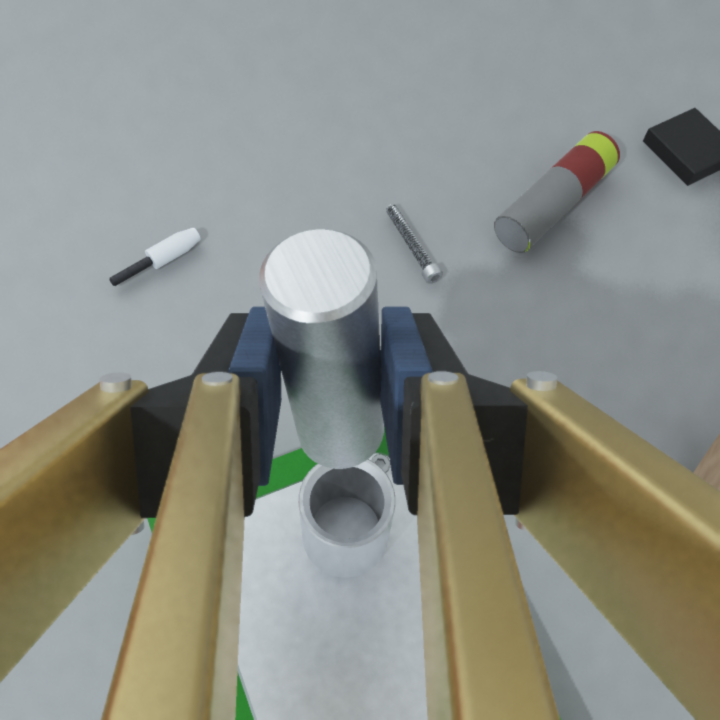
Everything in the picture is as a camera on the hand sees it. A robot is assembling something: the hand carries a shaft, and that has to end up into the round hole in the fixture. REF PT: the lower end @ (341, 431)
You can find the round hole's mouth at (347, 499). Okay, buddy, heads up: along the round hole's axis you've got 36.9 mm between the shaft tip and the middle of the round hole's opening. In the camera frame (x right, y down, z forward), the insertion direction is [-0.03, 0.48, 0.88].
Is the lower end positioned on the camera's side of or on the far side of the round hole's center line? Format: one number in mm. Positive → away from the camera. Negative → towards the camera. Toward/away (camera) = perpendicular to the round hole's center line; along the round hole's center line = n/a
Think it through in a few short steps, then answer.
Lower end at (341, 431), round hole at (347, 499)
Gap along the axis ≈ 36.9 mm
Pushed straight in, it lands at (339, 484)
Its miss has a component of 14.1 px away from the camera
Scale that way ≈ 3.45 px/mm
Offset = 14.1 / 3.45 = 4.1 mm
Answer: 4.1
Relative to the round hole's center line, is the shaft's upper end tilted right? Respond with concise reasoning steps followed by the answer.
Lower end at (341, 431)
50 mm back along its center line: (323, 309)
If it were straight, that would be at (343, 320)
The difference has a component of 21.4 px left
At about 5.45 px/mm, that's 21.4 / 5.45 = 3.9 mm
Its upper end leans asin(3.9 / 50) = 4° that way, so its lower end points right
Answer: no
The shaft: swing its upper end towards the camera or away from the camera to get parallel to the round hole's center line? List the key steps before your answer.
If it were straight, the shaft would be seen about 24° from end-on
It's seen about 27° from end-on
Its upper end leans 27 - 24 = 3° away from the camera, so its lower end points towards the camera
Answer: towards
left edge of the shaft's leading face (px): (303, 431)
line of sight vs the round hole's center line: 19 degrees
